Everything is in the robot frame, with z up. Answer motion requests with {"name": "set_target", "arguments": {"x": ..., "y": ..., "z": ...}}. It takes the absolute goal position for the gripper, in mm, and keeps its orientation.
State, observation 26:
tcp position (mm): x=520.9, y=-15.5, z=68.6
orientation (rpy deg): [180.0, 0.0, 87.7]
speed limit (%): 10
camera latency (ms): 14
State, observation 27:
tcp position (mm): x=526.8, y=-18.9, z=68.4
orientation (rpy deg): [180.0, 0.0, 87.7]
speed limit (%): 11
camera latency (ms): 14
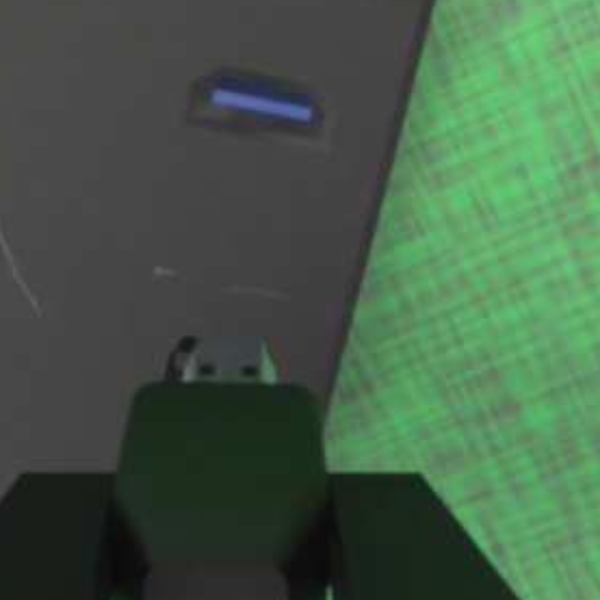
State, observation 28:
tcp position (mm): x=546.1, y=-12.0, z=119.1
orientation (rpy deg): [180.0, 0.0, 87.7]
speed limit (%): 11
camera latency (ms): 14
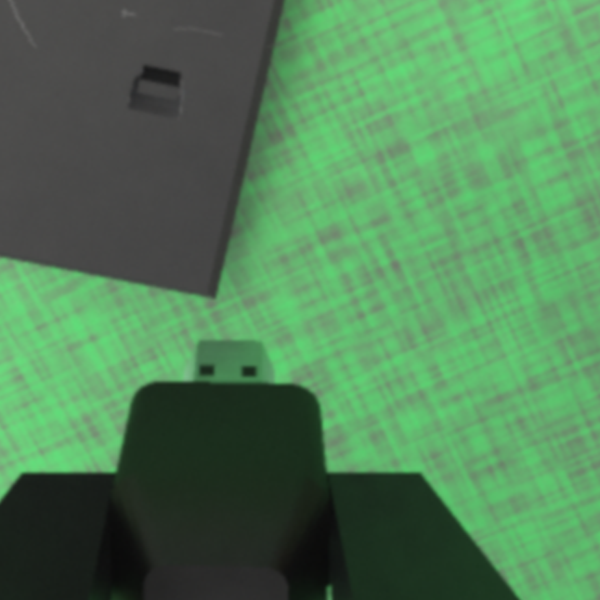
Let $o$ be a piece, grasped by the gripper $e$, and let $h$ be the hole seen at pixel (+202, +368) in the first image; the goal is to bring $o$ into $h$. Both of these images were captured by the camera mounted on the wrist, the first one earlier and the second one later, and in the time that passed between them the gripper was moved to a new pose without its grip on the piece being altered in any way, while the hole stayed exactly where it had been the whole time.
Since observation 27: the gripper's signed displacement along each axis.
x=19.3, y=6.9, z=50.7

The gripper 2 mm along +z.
{"name": "set_target", "arguments": {"x": 546.1, "y": -12.0, "z": 121.1}}
